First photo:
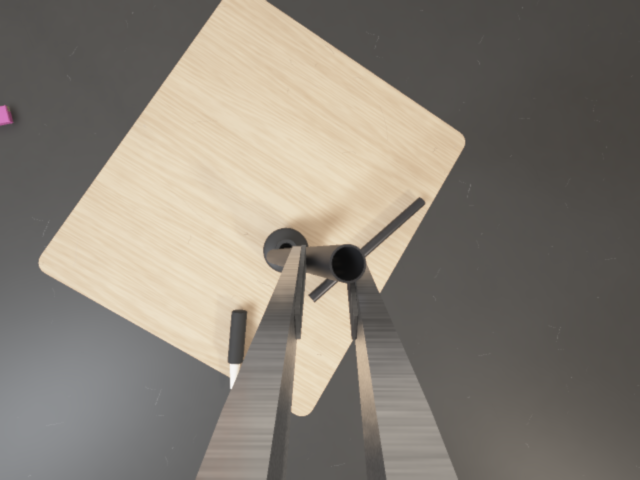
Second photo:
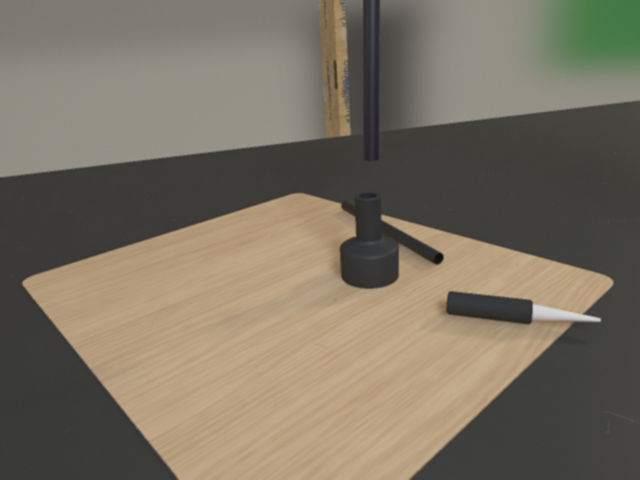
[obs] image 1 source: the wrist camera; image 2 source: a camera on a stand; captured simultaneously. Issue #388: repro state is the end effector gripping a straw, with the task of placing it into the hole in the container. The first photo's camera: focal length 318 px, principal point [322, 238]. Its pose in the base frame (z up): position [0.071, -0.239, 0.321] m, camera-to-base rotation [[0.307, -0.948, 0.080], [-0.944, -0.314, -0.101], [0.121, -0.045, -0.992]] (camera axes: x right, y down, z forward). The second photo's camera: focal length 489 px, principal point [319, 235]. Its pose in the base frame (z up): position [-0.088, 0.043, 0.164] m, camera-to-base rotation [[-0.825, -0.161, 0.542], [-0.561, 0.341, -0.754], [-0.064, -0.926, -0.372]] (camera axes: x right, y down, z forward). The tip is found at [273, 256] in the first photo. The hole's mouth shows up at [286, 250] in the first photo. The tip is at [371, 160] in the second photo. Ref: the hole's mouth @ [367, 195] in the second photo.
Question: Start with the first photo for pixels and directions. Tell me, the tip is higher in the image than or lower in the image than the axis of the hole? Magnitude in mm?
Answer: lower, 5 mm
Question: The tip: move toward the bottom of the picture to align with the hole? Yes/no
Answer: no
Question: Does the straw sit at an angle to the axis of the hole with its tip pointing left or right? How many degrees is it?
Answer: left, 9°
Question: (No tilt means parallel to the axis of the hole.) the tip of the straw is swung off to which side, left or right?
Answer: left
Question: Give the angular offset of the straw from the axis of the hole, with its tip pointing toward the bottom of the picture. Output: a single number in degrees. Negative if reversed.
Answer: 0
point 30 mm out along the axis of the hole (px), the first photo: [286, 249]
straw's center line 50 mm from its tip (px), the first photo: [284, 257]
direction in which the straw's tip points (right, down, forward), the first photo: [-0.28, 0.04, 0.96]
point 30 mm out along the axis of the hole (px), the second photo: [366, 152]
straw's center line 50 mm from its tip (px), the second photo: [371, 79]
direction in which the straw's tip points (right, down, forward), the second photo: [0.02, 0.97, 0.23]
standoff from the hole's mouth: 27 mm
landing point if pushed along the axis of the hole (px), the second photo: [372, 200]
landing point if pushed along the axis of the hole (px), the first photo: [274, 256]
